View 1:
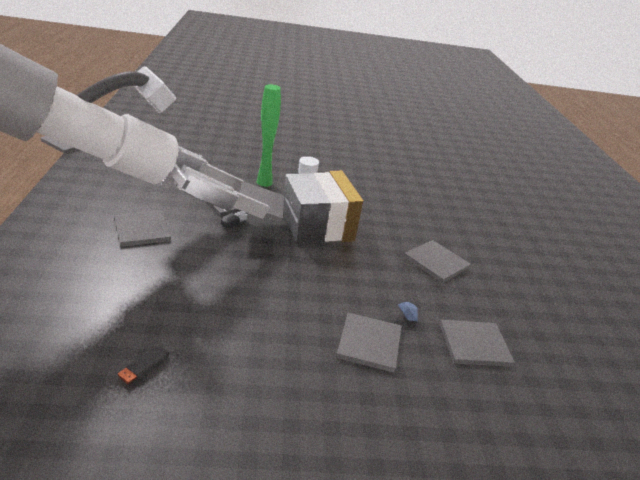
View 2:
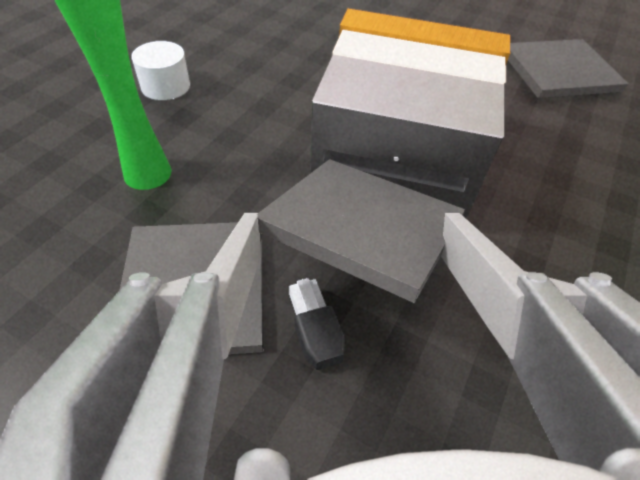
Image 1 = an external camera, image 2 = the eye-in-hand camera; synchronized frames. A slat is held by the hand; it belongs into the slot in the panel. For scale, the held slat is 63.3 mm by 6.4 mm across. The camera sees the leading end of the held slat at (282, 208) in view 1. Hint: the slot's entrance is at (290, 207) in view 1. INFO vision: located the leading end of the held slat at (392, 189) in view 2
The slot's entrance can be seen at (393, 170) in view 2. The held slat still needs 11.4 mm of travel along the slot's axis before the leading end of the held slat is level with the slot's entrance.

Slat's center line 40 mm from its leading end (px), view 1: (253, 198)
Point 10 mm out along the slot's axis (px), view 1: (283, 207)
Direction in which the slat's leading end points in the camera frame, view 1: [0.92, 0.31, 0.22]
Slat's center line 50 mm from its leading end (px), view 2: (341, 245)
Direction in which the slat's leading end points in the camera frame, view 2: [0.48, -0.48, 0.73]
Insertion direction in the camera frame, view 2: [0.24, -0.75, 0.61]
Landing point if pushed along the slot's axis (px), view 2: (395, 171)
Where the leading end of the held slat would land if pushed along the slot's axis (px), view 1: (291, 208)
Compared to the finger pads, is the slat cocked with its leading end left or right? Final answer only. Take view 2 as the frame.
Right
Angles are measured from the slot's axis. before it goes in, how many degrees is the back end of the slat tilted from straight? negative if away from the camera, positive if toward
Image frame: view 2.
+15.5°
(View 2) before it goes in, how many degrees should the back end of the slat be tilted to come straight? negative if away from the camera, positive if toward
-15.5°
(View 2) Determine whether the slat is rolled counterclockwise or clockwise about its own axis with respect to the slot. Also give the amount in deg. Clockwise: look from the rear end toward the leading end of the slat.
Counterclockwise, 0.8°
